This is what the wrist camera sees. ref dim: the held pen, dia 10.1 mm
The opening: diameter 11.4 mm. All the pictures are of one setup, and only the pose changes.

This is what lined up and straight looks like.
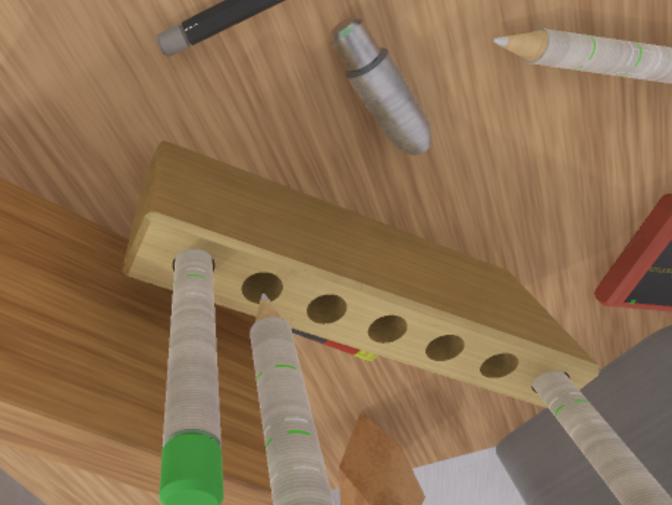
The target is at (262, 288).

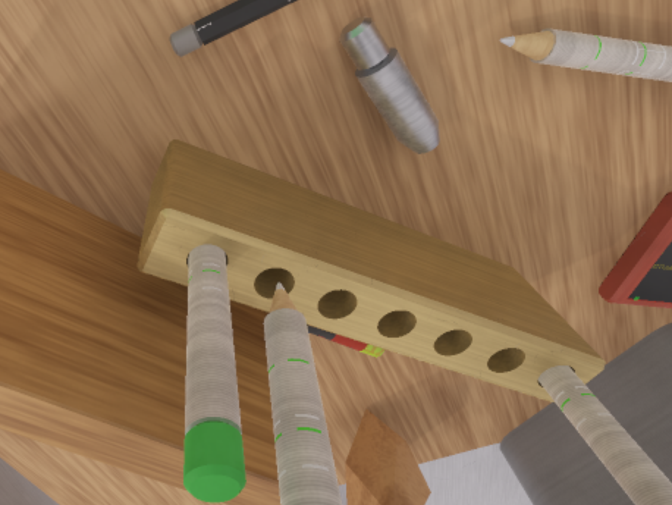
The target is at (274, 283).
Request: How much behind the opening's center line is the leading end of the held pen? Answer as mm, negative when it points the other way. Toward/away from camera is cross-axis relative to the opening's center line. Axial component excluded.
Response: -4.3
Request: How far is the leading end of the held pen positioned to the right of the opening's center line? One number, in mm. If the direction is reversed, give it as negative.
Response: 1.3
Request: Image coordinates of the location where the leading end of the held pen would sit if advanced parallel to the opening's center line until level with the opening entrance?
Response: (276, 271)

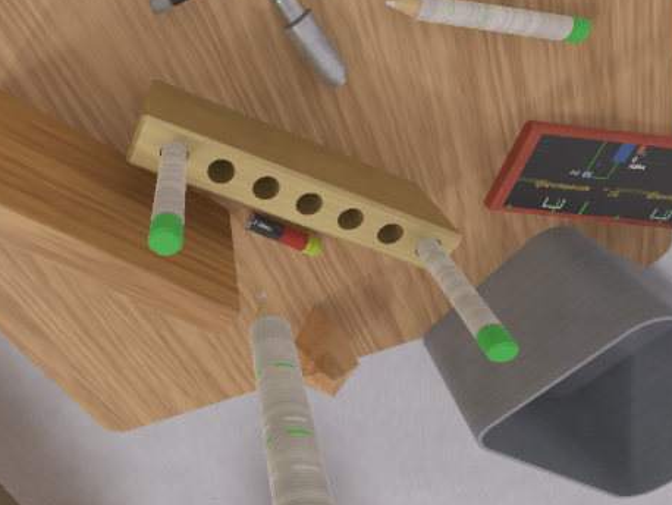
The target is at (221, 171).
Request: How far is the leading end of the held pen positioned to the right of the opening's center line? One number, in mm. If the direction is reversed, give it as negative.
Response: 7.9
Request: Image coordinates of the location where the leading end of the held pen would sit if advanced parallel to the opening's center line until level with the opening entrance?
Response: (240, 170)

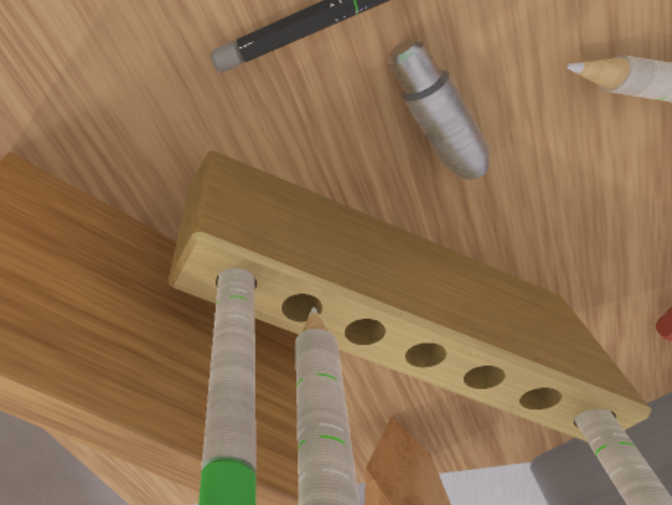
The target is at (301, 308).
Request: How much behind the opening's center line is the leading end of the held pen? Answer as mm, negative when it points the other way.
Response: -2.9
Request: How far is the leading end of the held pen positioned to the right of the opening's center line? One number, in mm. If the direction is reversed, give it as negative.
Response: 3.2
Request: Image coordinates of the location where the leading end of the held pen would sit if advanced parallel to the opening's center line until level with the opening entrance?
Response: (312, 300)

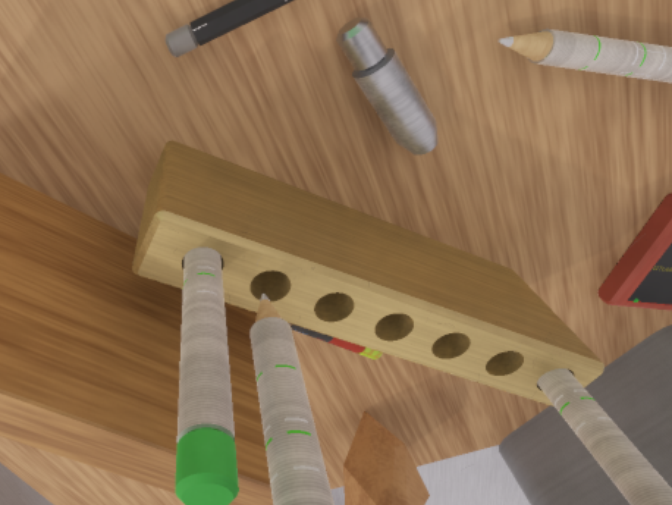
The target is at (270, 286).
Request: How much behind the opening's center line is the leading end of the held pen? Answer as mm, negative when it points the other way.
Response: -0.8
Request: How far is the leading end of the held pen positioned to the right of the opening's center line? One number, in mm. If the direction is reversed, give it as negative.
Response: -2.3
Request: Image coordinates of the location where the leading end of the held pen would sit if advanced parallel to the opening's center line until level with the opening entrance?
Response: (261, 285)

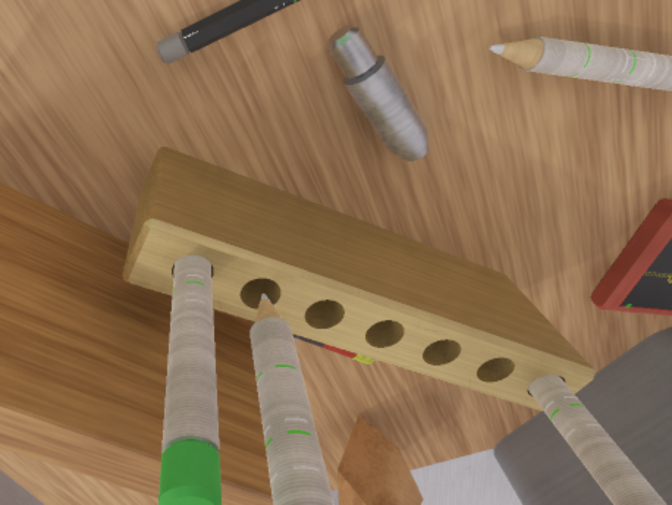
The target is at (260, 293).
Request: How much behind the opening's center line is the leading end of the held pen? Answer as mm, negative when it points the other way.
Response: -2.2
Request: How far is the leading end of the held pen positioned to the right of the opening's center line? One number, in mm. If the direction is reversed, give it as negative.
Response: 0.7
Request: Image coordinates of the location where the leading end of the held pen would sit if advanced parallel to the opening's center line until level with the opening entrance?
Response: (262, 287)

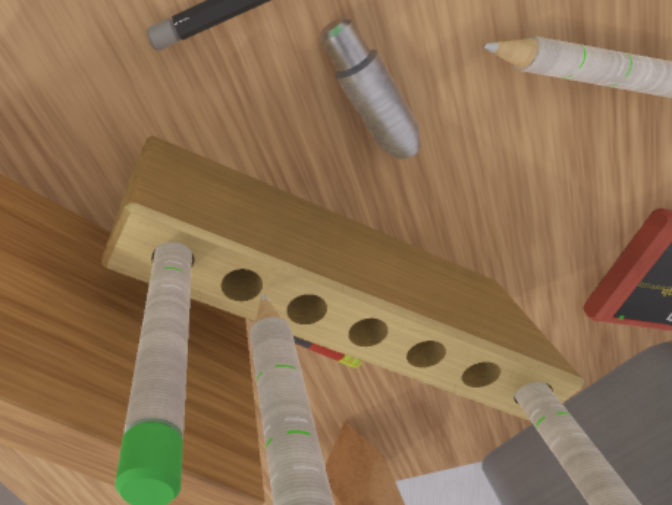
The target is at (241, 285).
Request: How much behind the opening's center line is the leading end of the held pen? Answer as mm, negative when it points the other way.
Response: 2.5
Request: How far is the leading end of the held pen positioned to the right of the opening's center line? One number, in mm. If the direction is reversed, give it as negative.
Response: 5.5
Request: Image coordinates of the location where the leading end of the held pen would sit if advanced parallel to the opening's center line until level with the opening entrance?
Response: (262, 290)

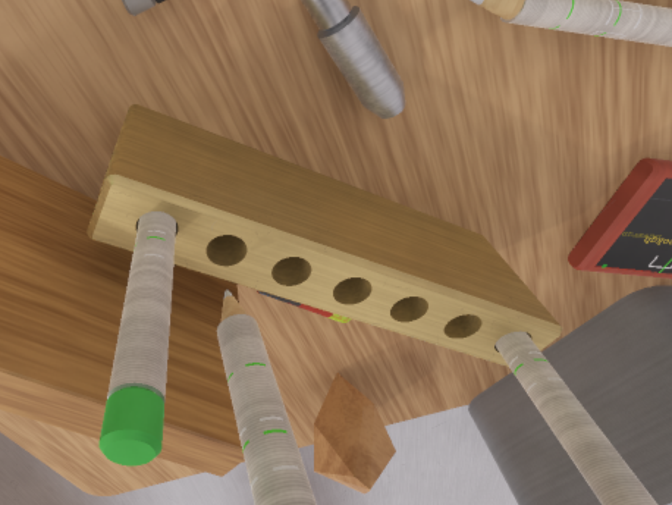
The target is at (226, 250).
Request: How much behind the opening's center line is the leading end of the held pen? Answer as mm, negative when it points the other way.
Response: 6.2
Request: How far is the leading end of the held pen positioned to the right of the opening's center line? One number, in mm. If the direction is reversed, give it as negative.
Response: -0.8
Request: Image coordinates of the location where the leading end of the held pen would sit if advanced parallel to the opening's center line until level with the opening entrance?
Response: (225, 267)
